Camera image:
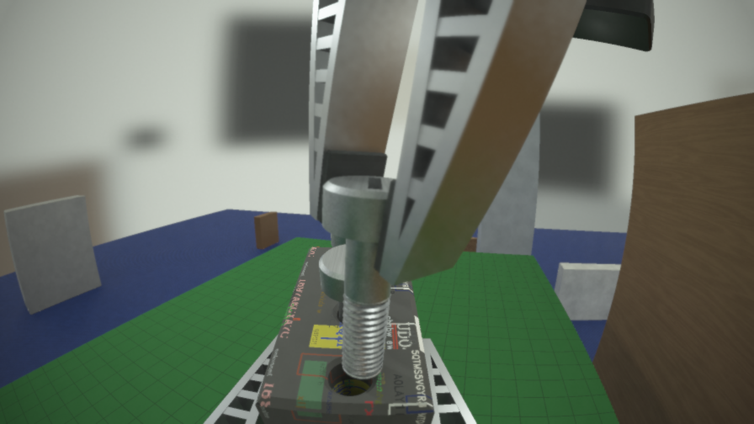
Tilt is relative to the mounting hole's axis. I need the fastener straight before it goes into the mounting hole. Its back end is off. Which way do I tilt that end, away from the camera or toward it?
Toward the camera.
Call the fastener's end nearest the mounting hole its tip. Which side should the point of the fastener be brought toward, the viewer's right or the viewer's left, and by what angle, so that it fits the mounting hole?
The viewer's right, 4°
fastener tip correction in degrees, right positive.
4
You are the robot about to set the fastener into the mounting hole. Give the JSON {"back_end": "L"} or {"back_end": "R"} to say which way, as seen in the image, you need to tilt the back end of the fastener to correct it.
{"back_end": "L"}
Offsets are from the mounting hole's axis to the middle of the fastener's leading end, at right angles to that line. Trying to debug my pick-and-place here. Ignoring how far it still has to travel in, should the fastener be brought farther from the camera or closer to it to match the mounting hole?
Closer
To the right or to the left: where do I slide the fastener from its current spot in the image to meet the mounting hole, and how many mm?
To the left, 3.6 mm
